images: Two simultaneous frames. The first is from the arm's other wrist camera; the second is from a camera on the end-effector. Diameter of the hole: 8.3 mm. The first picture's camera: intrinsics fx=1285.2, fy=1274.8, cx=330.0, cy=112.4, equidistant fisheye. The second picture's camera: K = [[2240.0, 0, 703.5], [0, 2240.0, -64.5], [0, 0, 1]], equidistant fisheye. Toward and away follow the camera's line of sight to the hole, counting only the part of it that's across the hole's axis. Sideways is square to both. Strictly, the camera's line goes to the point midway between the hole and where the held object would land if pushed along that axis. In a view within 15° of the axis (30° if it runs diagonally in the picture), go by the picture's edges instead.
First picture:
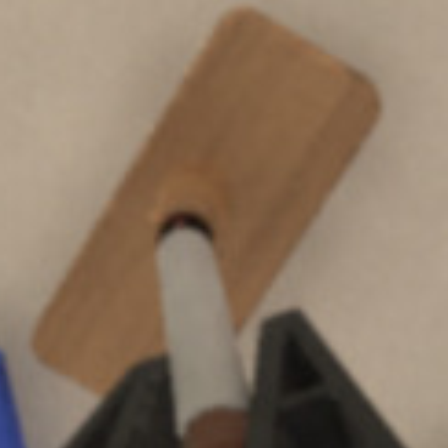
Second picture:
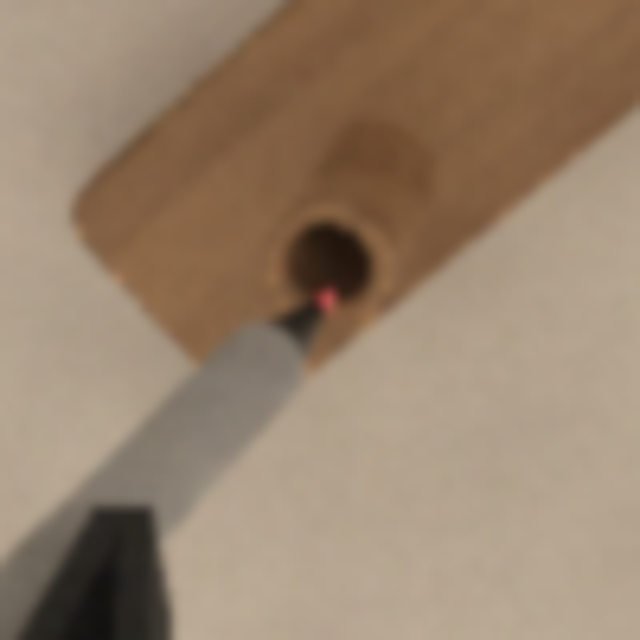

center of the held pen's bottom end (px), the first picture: (178, 222)
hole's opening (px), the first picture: (185, 239)
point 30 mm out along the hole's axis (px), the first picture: (168, 307)
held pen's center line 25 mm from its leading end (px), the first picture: (187, 270)
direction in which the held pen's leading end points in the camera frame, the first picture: [-0.16, -0.17, 0.97]
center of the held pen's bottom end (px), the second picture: (329, 295)
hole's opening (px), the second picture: (327, 266)
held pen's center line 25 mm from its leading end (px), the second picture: (234, 395)
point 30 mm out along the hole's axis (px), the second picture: (255, 392)
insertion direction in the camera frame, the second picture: [0.04, -0.21, 0.98]
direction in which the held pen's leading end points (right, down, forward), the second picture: [0.17, -0.19, 0.97]
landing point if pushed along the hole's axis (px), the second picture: (330, 294)
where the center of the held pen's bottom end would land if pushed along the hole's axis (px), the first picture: (179, 222)
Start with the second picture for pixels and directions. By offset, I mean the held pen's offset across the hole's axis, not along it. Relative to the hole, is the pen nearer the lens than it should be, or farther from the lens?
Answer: Farther
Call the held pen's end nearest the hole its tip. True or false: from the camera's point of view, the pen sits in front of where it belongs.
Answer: False
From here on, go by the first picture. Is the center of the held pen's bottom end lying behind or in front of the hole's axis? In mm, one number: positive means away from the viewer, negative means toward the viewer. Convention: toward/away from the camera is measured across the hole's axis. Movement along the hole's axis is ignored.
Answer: -2
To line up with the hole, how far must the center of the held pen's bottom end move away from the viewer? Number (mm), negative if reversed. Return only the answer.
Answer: 2
